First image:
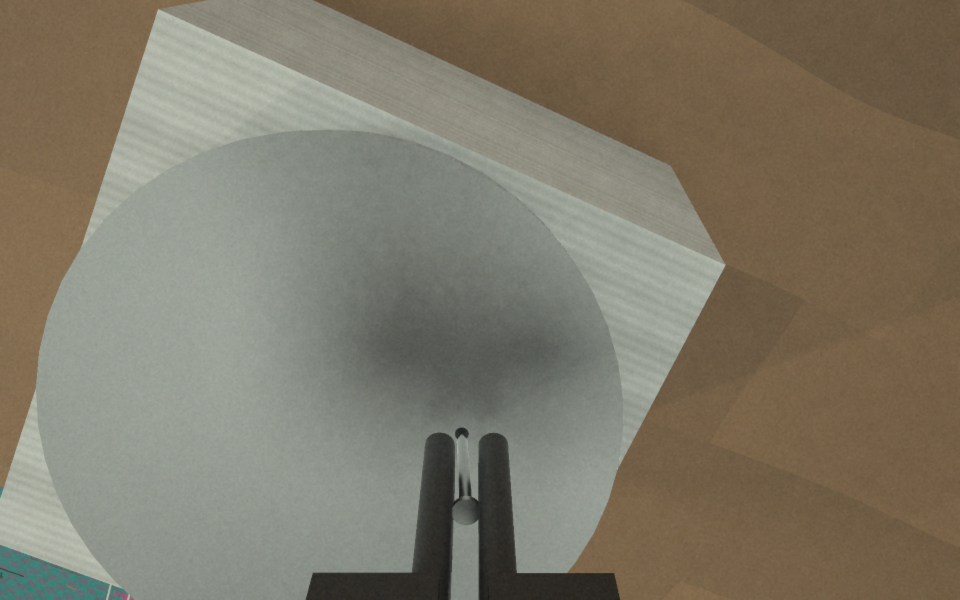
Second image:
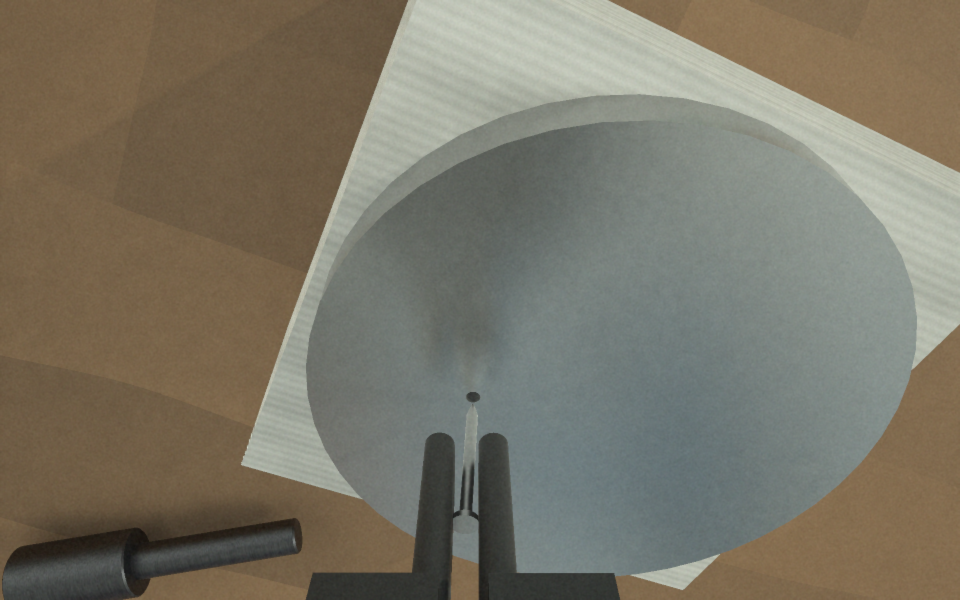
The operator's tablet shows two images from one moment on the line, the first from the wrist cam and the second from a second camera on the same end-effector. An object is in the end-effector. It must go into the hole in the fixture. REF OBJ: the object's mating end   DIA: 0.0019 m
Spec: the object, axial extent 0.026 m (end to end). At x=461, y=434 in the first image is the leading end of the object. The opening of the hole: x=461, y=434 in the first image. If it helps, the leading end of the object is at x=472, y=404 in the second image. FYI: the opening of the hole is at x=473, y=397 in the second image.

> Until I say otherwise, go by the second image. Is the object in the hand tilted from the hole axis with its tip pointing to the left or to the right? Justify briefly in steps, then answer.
Tip at x=472, y=404
20 mm back along its center line: x=467, y=492
If it were straight, that would be at x=471, y=494
The difference has a component of 4.5 px to the left
At about 6.47 px/mm, that's 4.5 / 6.47 = 0.7 mm
Its rear end leans asin(0.7 / 20) = 2° that way, so its tip points to the right
Answer: Right
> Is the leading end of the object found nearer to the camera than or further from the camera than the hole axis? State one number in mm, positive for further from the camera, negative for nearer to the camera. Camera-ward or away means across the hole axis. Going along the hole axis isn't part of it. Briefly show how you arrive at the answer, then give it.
The second image: tip at x=472, y=404, hole at x=473, y=397
The first image: tip at x=461, y=434, hole at x=461, y=434
Let g be the gap along the axis, d the offset away from the second image's camera, and s the offset to the right in the second image
s ≈ 0.0 mm
In the second image it looks 1.2 mm out along the axis: 0.68 g + 0.73 d = 1.2
In the first image it looks 0.1 mm out along the axis: 0.41 g - 0.91 d + 0.01 s = 0.1
Solving: g = 1.3 mm, d = 0.5 mm
Answer: +0.5
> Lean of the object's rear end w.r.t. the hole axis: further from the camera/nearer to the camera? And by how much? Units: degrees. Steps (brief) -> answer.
If it were straight, the object would be seen about 44° from end-on
It's seen about 42° from end-on
Its rear end leans 44 - 42 = 2° nearer to the camera, so its tip points further from the camera
Answer: Nearer, 2°
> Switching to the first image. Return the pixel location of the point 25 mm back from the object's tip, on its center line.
x=466, y=508
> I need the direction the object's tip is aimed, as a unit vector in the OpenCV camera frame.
[-0.05, -0.26, 0.96]
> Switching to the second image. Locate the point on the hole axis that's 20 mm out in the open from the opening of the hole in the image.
x=471, y=485
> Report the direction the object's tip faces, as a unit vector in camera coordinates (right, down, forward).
[0.04, -0.56, 0.82]
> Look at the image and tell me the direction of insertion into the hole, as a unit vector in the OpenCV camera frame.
[0.00, -0.58, 0.81]
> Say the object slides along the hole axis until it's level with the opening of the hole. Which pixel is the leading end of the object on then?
x=473, y=398
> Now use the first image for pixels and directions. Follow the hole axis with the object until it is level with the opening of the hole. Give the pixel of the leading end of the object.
x=461, y=431
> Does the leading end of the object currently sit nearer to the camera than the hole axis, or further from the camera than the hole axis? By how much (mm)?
Nearer, 0.4 mm
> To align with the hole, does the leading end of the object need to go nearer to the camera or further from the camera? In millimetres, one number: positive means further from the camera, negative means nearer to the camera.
+0.4
